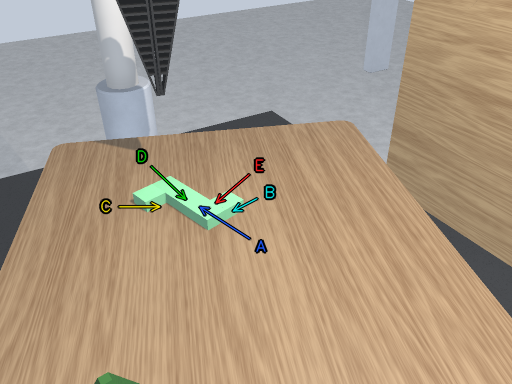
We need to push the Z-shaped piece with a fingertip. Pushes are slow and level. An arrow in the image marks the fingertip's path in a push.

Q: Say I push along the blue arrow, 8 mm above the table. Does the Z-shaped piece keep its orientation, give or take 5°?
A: Yes.

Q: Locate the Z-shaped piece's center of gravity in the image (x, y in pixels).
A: (187, 201)
